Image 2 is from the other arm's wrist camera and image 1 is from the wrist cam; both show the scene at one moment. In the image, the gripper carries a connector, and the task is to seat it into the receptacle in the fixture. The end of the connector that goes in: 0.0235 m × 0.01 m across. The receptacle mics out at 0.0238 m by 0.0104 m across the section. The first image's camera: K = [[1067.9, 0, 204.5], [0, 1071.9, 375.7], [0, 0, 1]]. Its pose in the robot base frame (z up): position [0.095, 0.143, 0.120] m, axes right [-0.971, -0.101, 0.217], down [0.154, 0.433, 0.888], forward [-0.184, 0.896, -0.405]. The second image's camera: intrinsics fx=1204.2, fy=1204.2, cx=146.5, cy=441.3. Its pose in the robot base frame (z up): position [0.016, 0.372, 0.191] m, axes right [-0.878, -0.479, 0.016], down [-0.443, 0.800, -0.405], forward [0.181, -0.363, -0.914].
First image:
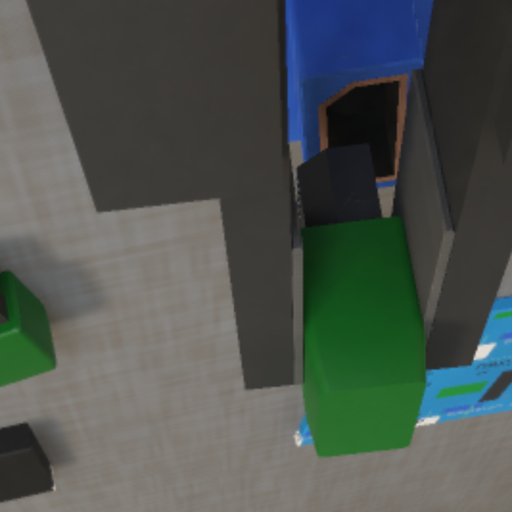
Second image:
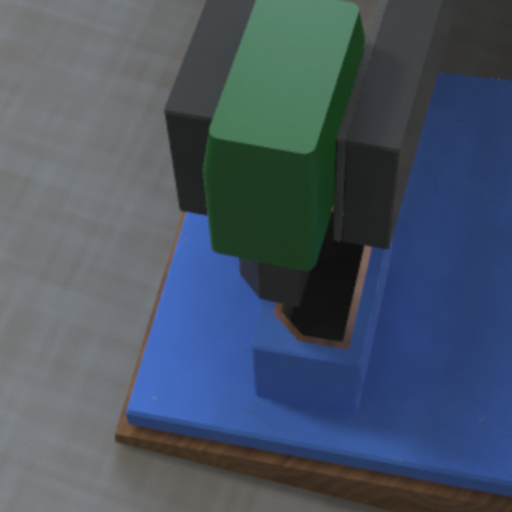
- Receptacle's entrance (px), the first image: (362, 136)
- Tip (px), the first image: (330, 193)
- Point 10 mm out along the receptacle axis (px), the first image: (371, 192)
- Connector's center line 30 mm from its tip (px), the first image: (361, 380)
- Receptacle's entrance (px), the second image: (324, 272)
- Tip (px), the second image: (286, 237)
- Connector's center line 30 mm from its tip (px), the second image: (285, 102)
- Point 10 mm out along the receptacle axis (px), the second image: (325, 235)
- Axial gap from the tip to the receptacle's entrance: 8.8 mm
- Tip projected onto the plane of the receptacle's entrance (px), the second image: (287, 269)
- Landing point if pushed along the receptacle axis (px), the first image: (322, 144)

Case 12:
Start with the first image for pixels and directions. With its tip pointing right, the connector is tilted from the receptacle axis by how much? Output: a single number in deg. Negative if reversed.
-1

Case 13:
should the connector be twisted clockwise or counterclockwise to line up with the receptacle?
counterclockwise

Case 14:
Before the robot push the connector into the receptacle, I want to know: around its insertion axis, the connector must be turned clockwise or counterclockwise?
Counterclockwise

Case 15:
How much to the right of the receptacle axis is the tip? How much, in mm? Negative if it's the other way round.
-5.9
